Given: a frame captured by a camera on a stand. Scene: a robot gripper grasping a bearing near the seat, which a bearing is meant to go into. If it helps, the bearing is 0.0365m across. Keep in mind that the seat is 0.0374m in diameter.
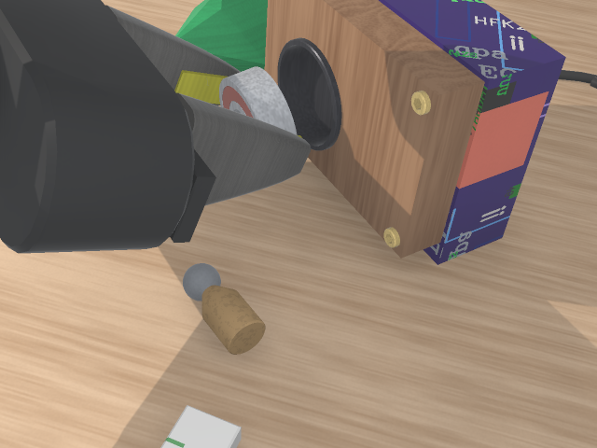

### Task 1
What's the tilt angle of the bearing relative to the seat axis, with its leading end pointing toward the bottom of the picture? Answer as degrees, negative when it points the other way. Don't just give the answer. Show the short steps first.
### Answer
Leading end at (272, 115)
10 mm back along its center line: (247, 125)
If it were straight, that would be at (247, 122)
The difference has a component of 3.0 px toward the bottom of the picture
At about 2.85 px/mm, that's 3.0 / 2.85 = 1.1 mm
Its rear end leans asin(1.1 / 10) = 6° that way, so its leading end points toward the top of the picture
So: -6
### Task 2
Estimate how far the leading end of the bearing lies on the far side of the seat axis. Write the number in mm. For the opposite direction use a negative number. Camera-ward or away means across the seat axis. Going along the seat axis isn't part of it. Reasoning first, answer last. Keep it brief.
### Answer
Leading end at (272, 115), seat at (304, 96)
Gap along the axis ≈ 14.4 mm
Pushed straight in, it lands at (306, 105)
Its miss has a component of 1.0 px further from the camera
Scale that way ≈ 1.28 px/mm
Offset = 1.0 / 1.28 = 0.8 mm
So: 0.8
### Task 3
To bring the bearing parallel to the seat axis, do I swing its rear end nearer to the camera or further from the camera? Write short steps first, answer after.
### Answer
If it were straight, the bearing would be seen about 65° from end-on
It's seen about 70° from end-on
Its rear end leans 70 - 65 = 5° further from the camera, so its leading end points nearer to the camera
So: nearer
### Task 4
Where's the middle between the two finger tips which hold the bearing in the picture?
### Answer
(268, 120)
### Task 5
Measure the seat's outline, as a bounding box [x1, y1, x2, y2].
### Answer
[279, 45, 332, 145]
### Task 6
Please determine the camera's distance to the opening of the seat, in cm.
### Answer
28.4 cm
